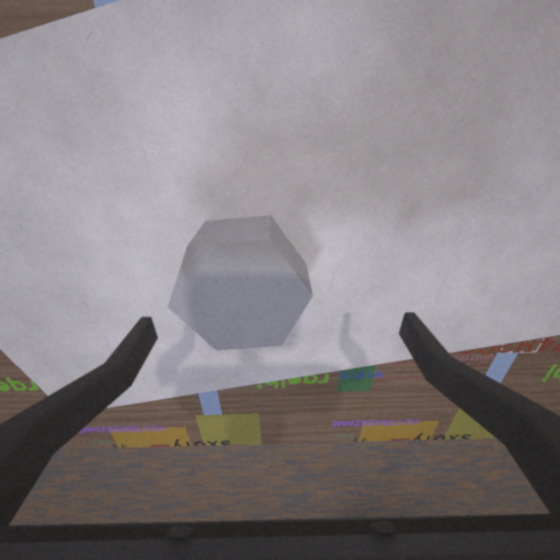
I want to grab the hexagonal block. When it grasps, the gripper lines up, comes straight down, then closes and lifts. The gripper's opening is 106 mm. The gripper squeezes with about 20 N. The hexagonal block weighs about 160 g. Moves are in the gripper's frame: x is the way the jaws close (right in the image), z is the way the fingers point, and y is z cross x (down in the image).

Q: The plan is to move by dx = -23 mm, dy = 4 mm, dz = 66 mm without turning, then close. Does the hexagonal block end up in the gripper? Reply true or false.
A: true

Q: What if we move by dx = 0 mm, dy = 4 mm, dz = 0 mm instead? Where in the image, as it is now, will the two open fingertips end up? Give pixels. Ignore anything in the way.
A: [157, 334] and [399, 330]

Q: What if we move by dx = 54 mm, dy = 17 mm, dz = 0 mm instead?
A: [280, 354] and [507, 350]
